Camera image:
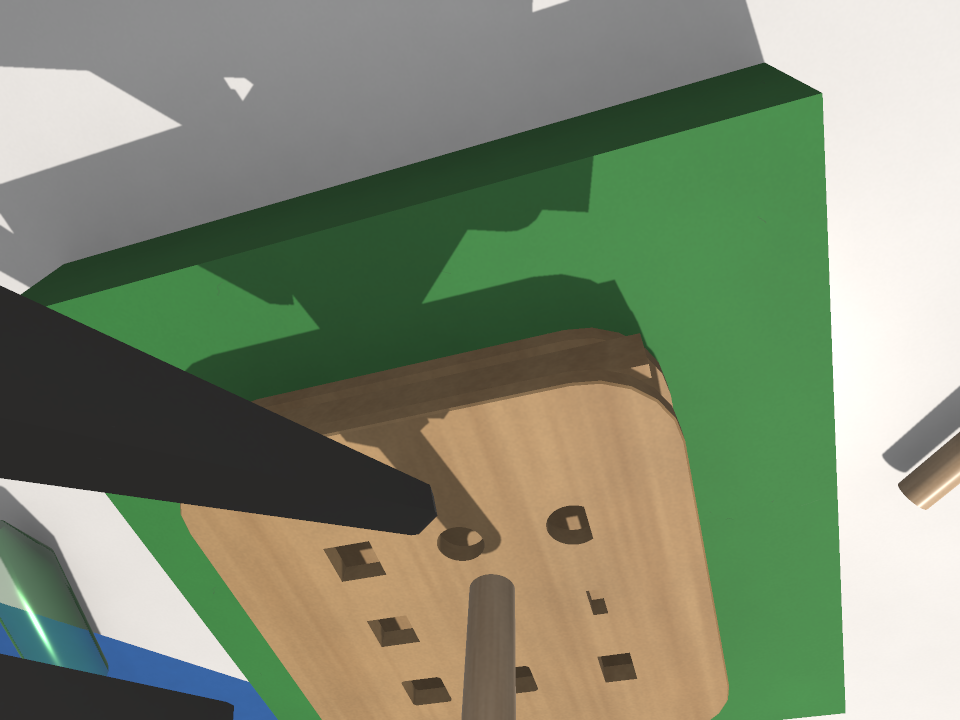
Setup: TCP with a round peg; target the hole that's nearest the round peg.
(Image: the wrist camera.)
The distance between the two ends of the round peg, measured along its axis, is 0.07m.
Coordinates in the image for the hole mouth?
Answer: [460, 544]
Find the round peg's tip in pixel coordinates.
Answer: [492, 589]
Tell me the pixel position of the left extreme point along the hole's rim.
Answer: [436, 542]
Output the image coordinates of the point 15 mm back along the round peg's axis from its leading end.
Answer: [490, 657]
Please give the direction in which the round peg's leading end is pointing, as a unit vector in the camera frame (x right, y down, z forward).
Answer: [0.04, -0.53, 0.85]
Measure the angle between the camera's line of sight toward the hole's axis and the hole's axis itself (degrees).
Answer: 47
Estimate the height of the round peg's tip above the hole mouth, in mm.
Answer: 8.6
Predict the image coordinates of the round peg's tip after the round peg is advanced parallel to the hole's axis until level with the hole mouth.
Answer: [494, 556]
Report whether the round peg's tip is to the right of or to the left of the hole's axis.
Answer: right
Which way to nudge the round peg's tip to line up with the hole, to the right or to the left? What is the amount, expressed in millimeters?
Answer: 7.1 mm left
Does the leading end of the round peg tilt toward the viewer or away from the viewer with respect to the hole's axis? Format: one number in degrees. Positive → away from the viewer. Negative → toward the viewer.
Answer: 0
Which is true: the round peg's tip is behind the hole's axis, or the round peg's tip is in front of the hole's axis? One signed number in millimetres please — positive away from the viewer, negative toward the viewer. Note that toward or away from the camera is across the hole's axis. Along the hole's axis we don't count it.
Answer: 2.7
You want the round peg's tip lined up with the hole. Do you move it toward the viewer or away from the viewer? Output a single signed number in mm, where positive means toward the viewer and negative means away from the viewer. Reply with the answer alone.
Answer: 2.7
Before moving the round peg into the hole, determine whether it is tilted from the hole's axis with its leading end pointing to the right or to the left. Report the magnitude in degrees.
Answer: 1 degree left
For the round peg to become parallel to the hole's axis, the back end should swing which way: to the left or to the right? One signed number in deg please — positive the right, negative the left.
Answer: -1
